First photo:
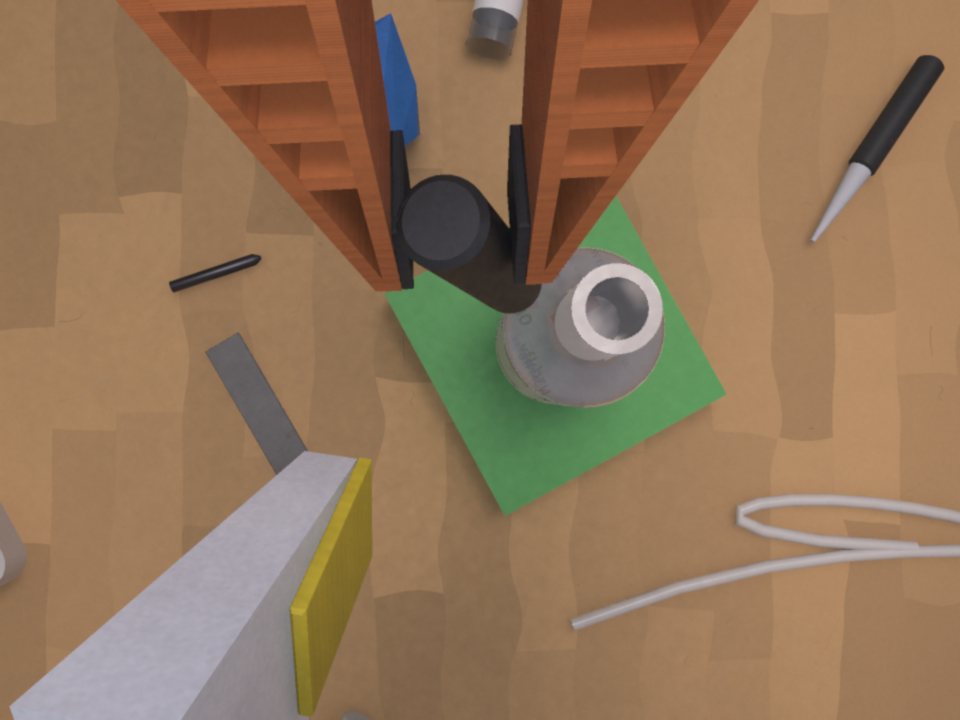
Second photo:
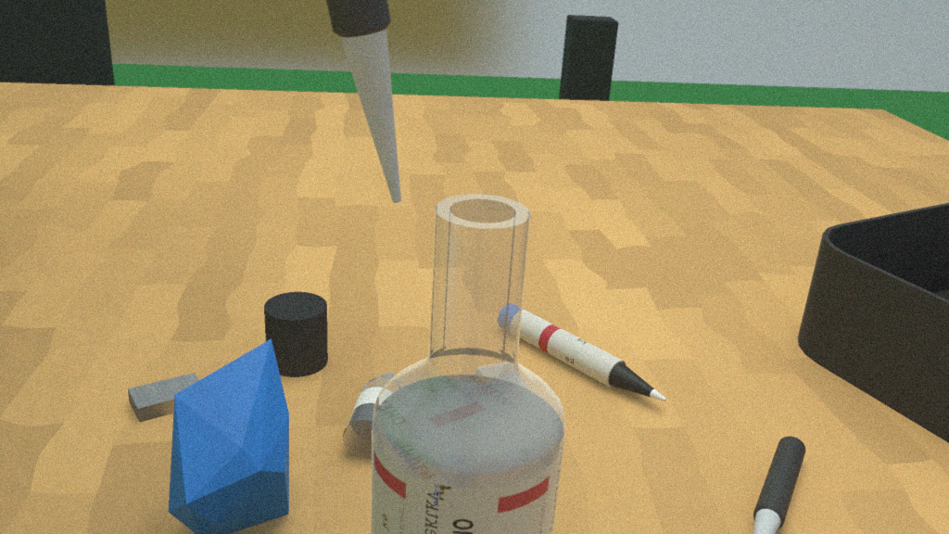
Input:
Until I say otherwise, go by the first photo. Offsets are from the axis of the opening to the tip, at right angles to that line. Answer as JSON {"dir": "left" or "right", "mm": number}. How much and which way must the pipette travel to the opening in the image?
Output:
{"dir": "right", "mm": 17.6}
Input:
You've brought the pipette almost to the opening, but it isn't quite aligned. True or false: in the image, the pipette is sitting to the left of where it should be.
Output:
True
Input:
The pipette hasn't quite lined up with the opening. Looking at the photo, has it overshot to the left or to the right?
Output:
It has overshot to the left.
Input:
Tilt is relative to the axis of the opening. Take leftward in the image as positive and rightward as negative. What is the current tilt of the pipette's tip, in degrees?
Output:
-12°
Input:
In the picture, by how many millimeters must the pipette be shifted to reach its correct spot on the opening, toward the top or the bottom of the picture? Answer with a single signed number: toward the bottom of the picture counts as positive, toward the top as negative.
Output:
+0.8 mm
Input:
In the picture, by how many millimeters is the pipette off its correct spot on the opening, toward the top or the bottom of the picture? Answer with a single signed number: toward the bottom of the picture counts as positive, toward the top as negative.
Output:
-0.8 mm
